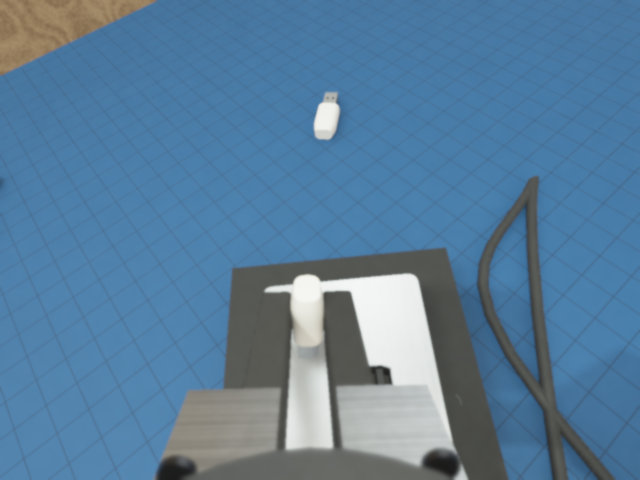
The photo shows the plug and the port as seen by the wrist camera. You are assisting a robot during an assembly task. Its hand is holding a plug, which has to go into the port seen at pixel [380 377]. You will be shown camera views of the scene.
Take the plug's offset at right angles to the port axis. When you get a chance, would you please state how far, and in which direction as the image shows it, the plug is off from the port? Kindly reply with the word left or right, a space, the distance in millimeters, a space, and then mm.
left 25 mm
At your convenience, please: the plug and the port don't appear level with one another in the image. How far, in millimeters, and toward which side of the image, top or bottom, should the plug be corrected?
Toward the bottom, 11 mm
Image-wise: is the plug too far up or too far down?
Too far up
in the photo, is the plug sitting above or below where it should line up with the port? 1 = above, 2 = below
1
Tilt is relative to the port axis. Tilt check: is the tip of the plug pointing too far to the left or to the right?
left
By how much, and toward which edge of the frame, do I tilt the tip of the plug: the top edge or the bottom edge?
14° toward the top edge
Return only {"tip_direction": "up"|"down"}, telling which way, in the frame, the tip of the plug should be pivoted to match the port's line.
{"tip_direction": "up"}
